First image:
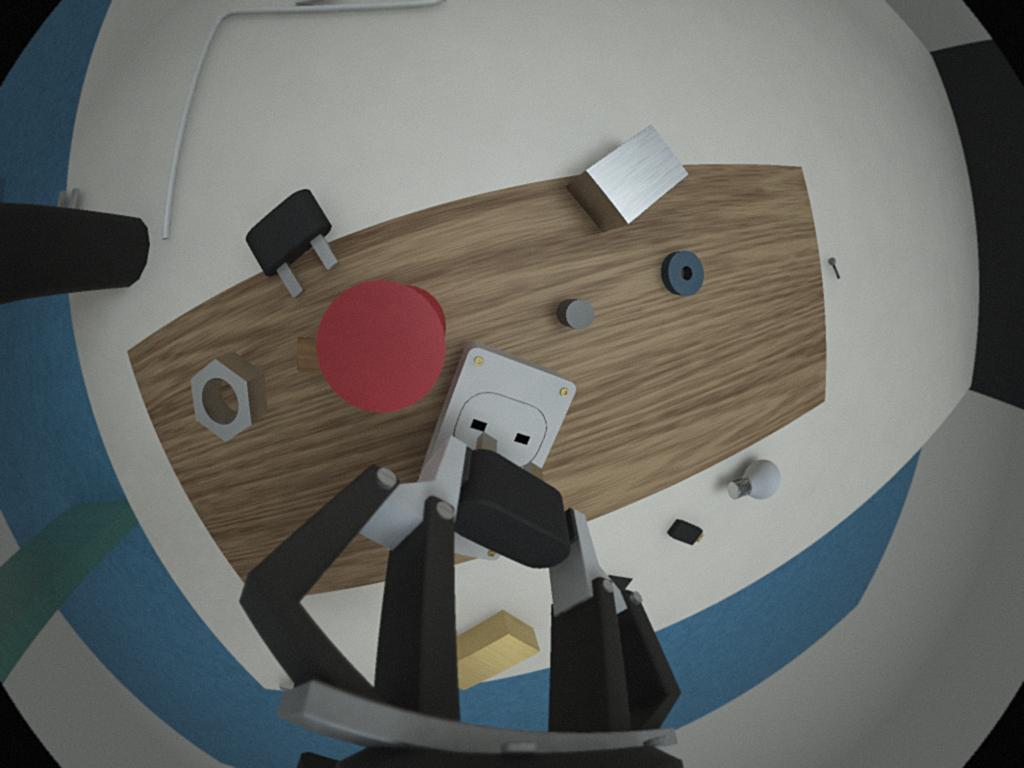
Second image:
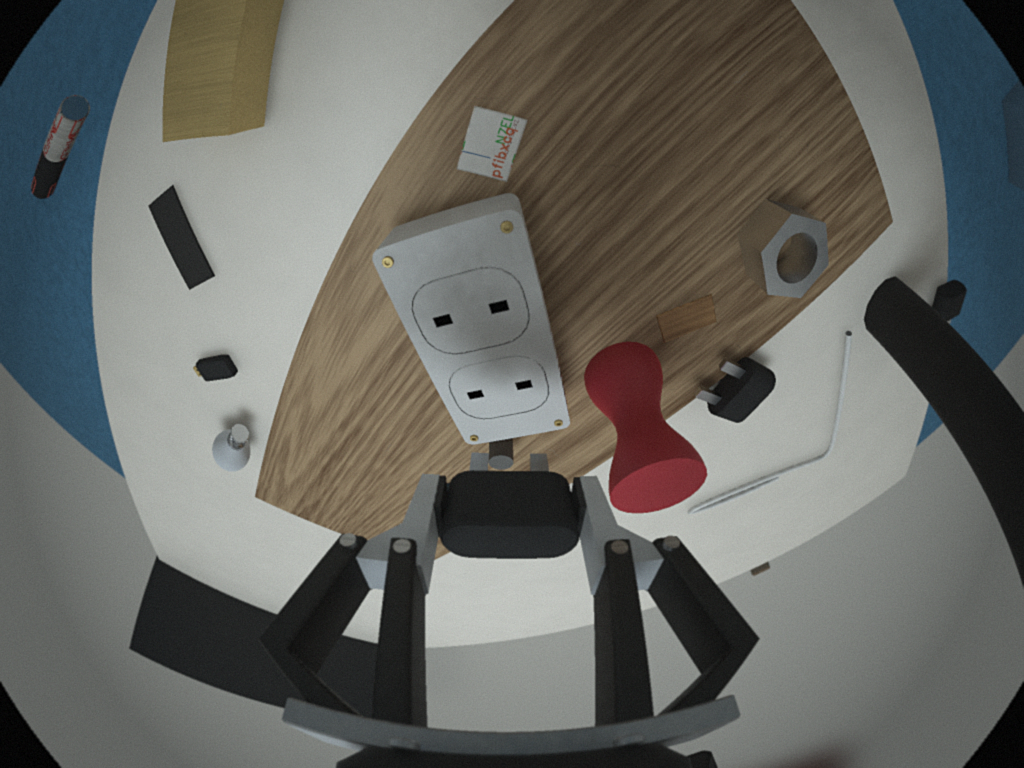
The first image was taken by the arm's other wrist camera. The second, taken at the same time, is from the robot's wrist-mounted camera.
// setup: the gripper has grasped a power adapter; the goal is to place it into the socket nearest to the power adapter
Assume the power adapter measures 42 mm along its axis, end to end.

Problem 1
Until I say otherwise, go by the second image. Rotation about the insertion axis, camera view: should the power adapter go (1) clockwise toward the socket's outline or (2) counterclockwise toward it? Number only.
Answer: 2
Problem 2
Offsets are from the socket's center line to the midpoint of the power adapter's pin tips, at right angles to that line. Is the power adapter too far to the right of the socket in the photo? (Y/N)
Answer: Y
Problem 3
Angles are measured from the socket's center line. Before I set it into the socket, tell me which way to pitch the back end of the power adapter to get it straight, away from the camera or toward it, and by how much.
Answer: Away from the camera by 15.6°
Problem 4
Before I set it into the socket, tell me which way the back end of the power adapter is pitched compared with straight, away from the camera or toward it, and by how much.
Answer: Toward the camera by 15.6°
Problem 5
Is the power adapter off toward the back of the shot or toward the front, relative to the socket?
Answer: Toward the back
